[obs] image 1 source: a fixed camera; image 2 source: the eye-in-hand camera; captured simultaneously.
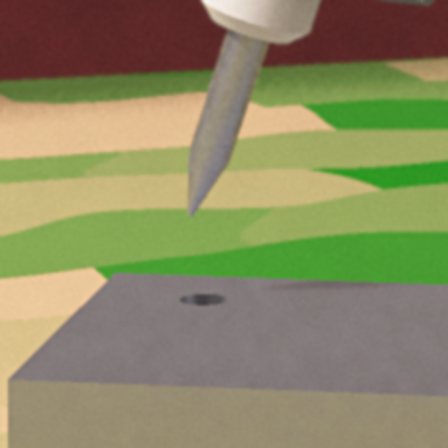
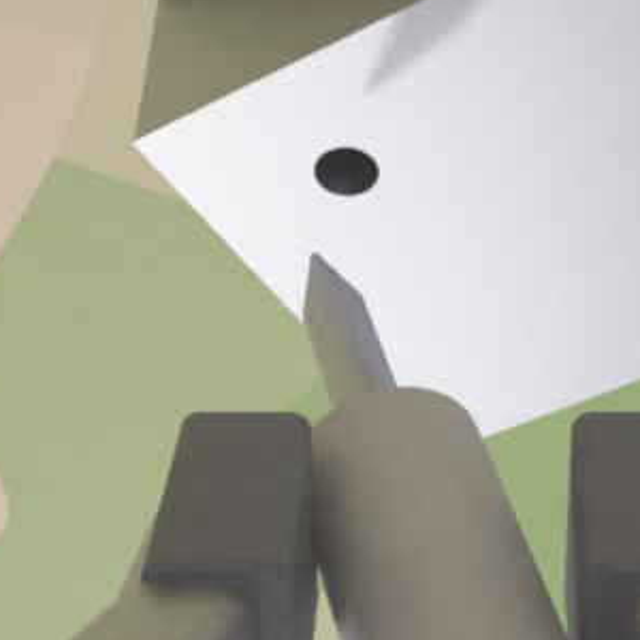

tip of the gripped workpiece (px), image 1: [190, 214]
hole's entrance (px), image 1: [203, 299]
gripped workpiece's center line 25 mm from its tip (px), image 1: [251, 28]
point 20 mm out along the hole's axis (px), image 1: [205, 142]
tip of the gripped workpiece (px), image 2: [314, 255]
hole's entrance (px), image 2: [346, 172]
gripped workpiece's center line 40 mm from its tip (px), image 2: [433, 588]
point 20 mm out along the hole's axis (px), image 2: [337, 338]
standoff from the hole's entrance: 10.5 mm
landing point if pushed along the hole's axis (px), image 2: [320, 172]
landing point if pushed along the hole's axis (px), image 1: [189, 296]

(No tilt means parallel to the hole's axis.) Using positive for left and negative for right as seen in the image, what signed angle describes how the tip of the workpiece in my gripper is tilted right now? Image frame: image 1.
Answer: 17°

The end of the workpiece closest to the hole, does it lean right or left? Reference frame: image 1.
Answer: It leans left.

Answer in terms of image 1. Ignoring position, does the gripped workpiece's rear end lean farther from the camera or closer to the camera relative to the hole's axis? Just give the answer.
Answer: closer

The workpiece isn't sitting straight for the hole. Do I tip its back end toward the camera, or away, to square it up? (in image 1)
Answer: Away

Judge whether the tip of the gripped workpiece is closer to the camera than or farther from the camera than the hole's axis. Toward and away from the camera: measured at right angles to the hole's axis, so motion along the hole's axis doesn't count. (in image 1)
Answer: farther

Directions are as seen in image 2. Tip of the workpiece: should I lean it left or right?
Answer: Right.

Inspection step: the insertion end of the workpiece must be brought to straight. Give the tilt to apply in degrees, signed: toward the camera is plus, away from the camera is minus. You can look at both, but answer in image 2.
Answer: 11°

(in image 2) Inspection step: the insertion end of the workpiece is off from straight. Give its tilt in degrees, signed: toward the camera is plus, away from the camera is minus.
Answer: -11°
